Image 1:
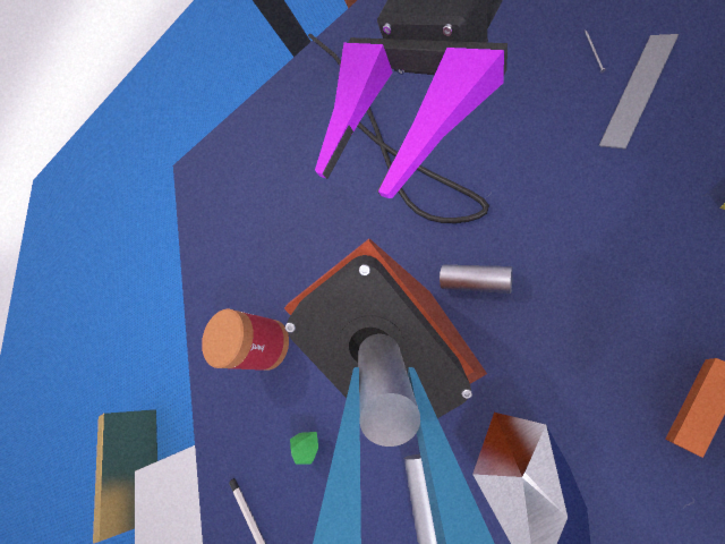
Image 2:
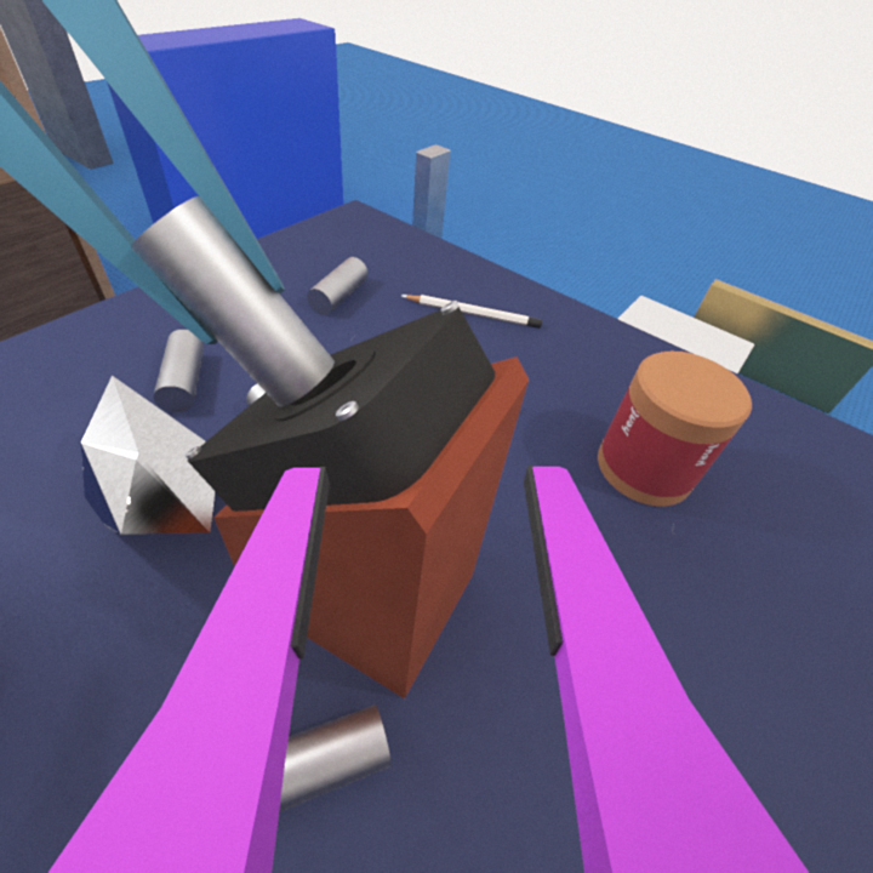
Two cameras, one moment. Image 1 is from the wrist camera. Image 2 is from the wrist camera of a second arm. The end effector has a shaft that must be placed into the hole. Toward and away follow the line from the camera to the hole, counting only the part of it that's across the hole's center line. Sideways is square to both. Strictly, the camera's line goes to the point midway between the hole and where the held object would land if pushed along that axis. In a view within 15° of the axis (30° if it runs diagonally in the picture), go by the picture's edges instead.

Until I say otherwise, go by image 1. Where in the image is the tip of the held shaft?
(379, 353)
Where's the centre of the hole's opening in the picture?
(370, 347)
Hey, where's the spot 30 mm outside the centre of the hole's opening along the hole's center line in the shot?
(368, 376)
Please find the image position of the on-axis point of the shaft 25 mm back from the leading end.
(382, 375)
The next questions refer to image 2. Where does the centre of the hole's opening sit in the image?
(323, 382)
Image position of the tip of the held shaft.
(305, 382)
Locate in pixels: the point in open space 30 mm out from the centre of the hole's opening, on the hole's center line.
(267, 304)
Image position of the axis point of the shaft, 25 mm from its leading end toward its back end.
(253, 322)
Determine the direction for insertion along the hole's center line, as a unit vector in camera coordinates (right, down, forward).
[0.50, 0.77, 0.39]
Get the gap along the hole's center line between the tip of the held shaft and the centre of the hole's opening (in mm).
3
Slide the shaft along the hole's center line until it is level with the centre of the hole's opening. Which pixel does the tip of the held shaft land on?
(311, 389)
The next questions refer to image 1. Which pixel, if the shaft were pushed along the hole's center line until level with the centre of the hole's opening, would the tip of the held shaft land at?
(379, 350)
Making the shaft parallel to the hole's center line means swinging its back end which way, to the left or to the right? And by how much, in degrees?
4 deg left
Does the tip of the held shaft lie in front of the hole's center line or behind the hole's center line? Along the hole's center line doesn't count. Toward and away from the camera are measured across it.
behind
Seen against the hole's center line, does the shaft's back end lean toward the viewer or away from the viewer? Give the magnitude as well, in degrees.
4 deg toward
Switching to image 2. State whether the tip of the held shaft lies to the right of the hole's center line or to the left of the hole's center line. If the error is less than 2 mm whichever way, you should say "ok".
left
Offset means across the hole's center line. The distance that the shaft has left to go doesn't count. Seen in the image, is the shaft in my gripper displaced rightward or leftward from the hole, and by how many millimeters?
Leftward, 5 mm
